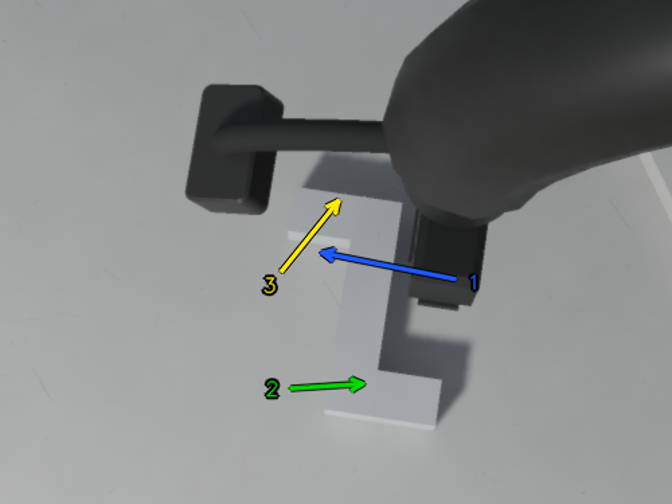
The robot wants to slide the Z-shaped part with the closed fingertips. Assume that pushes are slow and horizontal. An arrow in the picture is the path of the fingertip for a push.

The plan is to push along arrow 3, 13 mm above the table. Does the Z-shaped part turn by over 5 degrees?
Yes.
